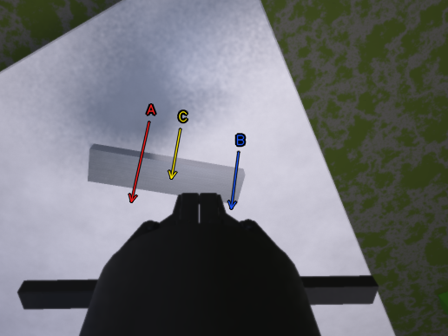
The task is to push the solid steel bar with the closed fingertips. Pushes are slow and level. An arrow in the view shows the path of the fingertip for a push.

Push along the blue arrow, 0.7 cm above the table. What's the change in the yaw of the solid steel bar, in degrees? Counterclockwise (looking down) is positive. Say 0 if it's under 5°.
-31
